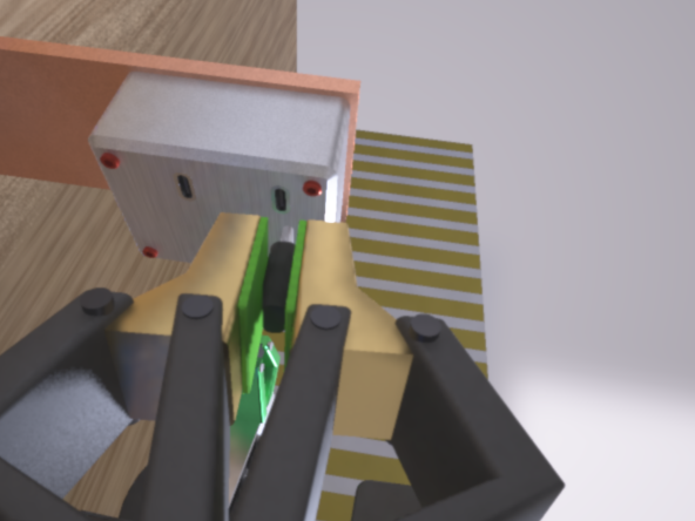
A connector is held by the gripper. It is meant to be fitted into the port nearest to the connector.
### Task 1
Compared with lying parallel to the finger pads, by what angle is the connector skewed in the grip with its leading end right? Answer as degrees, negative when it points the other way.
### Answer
0
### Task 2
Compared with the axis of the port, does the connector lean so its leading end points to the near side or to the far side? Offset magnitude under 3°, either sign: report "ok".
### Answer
Far side
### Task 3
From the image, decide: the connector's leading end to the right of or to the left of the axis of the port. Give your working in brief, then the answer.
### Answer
Leading end at [287, 239], port at [280, 200]
Gap along the axis ≈ 11.4 mm
Pushed straight in, it lands at [297, 202]
Its miss has a component of 16.4 px right
Scale that way ≈ 4.11 px/mm
Offset = 16.4 / 4.11 = 4.0 mm
Answer: Right
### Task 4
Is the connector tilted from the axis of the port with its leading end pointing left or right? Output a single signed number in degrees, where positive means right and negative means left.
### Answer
-2
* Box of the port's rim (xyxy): [274, 188, 286, 211]
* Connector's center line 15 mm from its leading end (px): [280, 283]
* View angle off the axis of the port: 51°
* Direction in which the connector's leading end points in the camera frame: [0.04, -0.61, 0.79]
